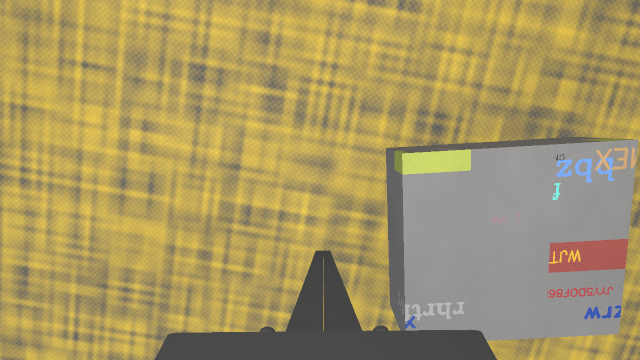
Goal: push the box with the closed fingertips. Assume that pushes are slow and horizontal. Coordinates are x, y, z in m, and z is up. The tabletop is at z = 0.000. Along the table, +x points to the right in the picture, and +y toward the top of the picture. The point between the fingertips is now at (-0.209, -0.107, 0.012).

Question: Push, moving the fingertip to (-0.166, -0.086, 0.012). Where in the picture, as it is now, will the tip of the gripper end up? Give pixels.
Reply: (416, 211)

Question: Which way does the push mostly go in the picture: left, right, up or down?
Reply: right

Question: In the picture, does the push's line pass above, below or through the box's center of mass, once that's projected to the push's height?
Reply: Above it

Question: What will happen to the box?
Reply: It slides, and turns clockwise by about 5° (seen from above).
